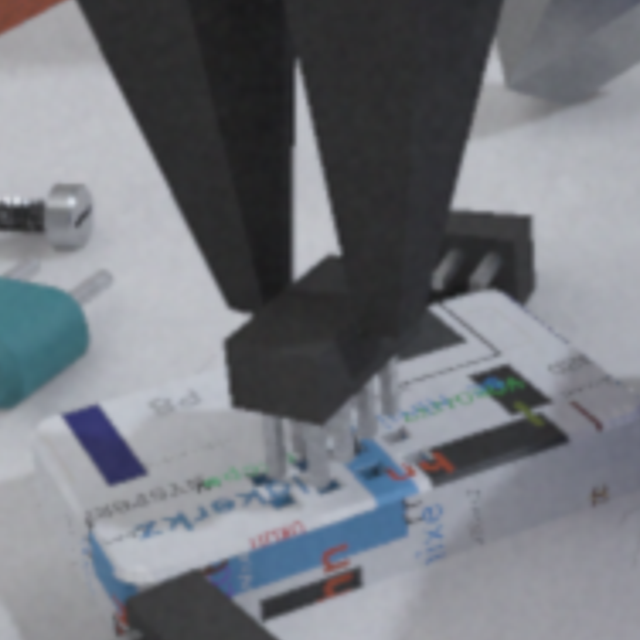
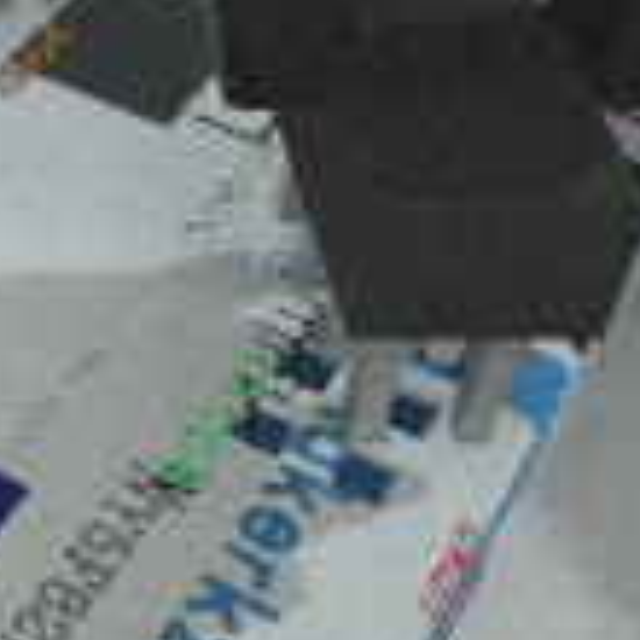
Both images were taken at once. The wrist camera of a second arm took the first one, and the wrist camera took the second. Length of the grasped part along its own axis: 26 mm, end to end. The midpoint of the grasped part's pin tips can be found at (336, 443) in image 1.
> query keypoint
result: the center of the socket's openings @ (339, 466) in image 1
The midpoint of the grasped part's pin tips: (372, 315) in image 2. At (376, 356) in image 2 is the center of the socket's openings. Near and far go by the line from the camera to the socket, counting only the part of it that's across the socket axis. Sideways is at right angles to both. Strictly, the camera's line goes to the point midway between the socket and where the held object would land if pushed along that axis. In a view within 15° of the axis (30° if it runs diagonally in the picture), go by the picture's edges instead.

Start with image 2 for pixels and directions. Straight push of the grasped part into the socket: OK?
Not yet. Turn the grasped part 36 degrees clockwise, as seen from its upper end. Move the grasped part 0.1 cm to the right. Then guide it straight in.

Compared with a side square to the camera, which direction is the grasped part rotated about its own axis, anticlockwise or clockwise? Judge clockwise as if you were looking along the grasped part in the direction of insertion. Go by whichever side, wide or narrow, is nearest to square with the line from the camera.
anticlockwise
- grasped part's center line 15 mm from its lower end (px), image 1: (328, 362)
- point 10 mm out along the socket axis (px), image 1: (334, 413)
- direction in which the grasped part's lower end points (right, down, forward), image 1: [0.07, 0.94, 0.33]
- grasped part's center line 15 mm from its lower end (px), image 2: (413, 169)
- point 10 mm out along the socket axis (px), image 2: (402, 264)
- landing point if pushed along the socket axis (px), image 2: (363, 349)
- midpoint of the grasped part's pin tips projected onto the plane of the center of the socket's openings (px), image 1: (337, 463)
